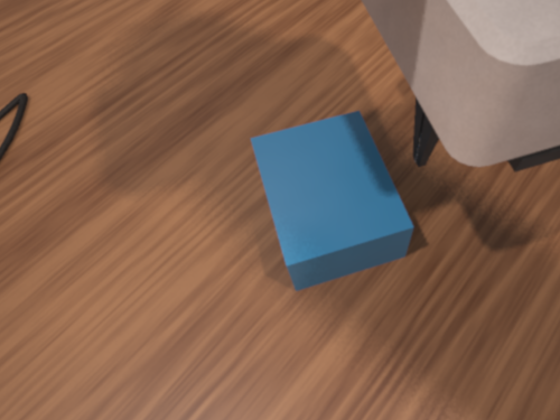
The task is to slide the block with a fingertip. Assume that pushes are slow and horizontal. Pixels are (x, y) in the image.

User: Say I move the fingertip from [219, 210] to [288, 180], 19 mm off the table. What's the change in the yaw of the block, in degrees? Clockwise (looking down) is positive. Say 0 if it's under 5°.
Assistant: 10
